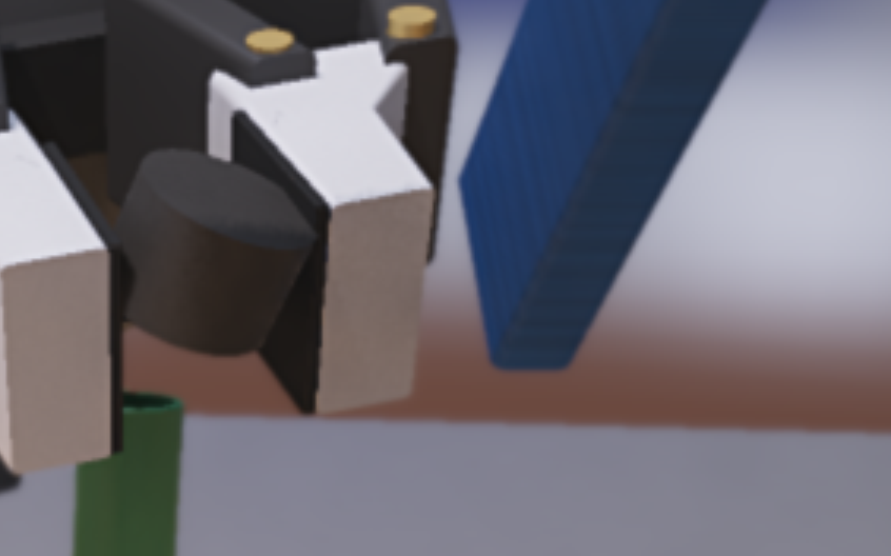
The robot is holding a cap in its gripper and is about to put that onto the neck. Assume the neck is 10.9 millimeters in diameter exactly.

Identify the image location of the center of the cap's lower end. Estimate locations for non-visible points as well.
[179, 306]

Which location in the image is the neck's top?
[131, 400]

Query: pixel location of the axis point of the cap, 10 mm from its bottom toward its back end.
[223, 211]

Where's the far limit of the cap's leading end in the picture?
[190, 270]

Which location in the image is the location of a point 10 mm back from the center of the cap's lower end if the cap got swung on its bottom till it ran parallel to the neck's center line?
[185, 195]

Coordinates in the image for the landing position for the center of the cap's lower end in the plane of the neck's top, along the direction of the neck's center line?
[172, 428]

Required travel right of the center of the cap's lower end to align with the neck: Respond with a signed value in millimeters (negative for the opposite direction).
-4

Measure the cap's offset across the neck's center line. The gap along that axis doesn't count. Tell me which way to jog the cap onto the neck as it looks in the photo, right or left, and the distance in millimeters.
Left, 4 millimeters

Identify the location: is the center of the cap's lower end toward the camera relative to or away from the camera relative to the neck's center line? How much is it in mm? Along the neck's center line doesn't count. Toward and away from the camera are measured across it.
Toward, 14 mm

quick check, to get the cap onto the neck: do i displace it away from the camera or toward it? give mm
away from the camera, 14 mm

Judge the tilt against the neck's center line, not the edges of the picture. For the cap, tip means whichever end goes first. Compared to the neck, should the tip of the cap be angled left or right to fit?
Right.

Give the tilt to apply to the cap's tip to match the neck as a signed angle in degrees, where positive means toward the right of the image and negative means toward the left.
+20°

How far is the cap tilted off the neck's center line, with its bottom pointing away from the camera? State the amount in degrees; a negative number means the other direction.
19

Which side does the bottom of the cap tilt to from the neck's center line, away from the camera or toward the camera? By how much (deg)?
Away, 19°
